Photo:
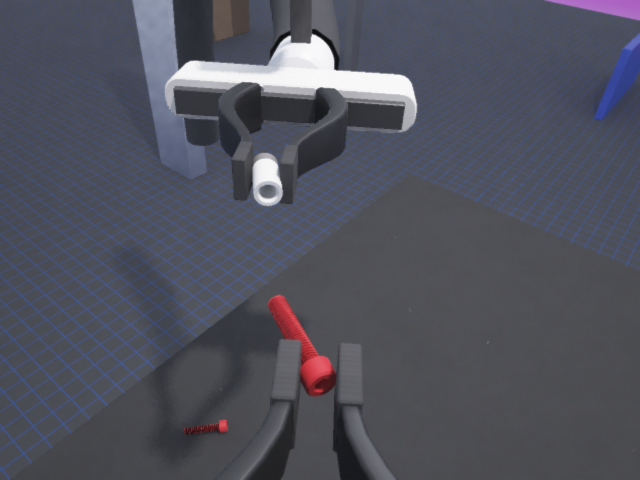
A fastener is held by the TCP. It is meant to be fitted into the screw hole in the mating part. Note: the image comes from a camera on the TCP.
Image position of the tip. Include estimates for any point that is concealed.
(276, 302)
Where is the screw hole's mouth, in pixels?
(268, 193)
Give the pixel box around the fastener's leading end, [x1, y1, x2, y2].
[267, 295, 285, 309]
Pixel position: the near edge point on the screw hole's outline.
(267, 186)
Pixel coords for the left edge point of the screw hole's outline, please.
(259, 194)
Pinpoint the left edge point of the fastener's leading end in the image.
(267, 305)
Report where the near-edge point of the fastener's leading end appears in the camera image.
(275, 295)
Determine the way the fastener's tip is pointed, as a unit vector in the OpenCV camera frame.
[-0.42, -0.55, 0.72]
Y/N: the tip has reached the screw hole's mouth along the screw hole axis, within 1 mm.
no
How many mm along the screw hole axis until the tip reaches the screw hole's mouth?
69 mm
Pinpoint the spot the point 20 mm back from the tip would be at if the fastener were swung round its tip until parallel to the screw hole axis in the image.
(281, 351)
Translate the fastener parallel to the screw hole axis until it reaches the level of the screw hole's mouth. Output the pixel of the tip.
(264, 190)
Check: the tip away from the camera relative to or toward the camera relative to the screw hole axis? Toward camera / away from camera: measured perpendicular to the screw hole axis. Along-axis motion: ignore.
toward
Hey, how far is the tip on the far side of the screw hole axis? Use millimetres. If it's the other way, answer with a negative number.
-1
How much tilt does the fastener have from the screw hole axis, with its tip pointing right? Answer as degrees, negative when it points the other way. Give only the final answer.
-17
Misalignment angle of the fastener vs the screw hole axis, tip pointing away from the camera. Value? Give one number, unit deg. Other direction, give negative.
-2
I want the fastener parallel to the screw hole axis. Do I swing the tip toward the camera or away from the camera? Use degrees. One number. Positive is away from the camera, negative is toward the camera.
2
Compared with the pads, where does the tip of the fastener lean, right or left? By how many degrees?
28° left
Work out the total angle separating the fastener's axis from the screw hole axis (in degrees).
17
